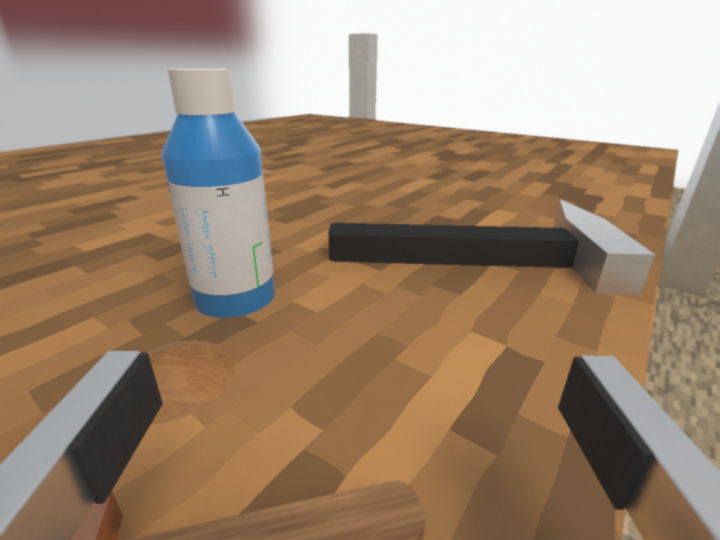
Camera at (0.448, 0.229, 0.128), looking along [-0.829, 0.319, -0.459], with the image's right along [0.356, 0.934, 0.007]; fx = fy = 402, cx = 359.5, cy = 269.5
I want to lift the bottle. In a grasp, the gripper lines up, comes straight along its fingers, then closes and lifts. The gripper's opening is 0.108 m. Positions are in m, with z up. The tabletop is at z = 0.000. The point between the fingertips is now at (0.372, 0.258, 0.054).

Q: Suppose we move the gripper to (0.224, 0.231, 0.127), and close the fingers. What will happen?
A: It's held firmly, and lifts cleanly.
